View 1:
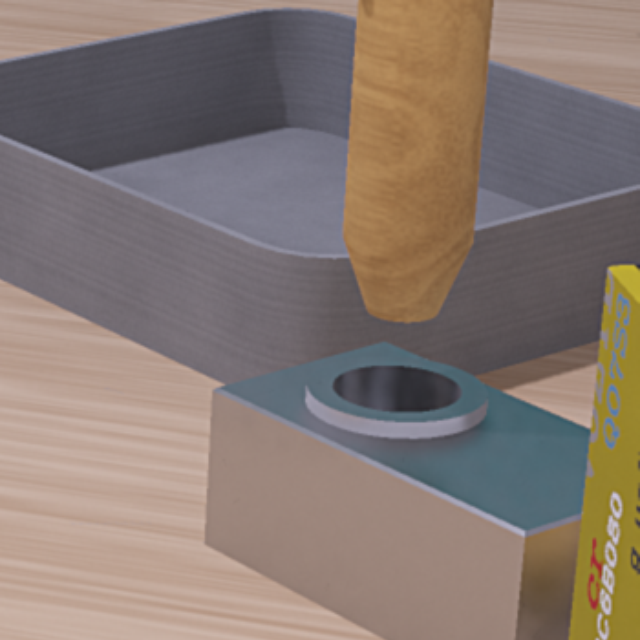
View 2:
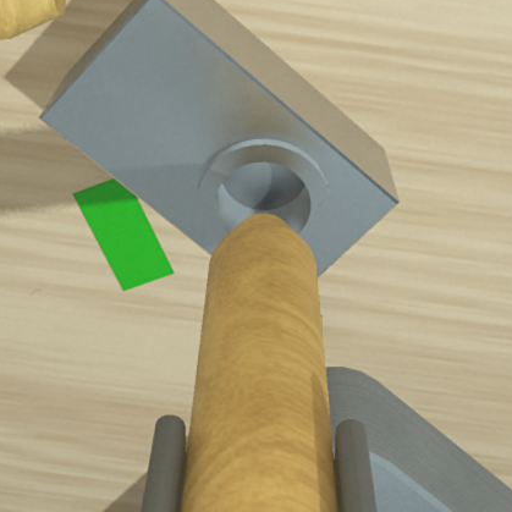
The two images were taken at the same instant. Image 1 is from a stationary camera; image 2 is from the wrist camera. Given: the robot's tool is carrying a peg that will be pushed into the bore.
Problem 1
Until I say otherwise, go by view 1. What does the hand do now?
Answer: It's lined up and straight, so guide it straight in.
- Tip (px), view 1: (402, 309)
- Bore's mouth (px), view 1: (396, 388)
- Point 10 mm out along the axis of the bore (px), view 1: (400, 342)
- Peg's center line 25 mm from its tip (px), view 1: (411, 190)
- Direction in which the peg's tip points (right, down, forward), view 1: [0.02, 0.91, 0.41]
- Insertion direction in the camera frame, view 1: [0.02, 0.91, 0.41]
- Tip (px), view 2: (263, 238)
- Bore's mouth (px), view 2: (263, 205)
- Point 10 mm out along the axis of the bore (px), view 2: (262, 224)
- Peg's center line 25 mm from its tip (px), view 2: (262, 295)
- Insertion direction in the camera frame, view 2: [0.02, -0.31, 0.95]
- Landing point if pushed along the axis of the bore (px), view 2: (263, 205)
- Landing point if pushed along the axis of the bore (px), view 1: (396, 388)
